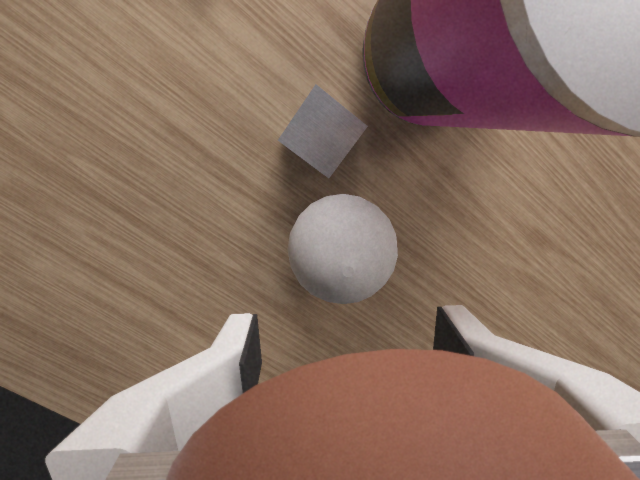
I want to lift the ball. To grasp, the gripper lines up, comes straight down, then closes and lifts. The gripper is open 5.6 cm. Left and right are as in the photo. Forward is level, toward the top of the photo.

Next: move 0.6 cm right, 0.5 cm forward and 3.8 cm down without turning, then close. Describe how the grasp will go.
It slips out of the fingers as they lift.

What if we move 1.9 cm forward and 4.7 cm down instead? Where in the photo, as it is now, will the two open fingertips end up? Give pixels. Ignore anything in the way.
[272, 234] and [401, 230]

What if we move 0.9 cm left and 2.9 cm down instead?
[246, 294] and [386, 289]
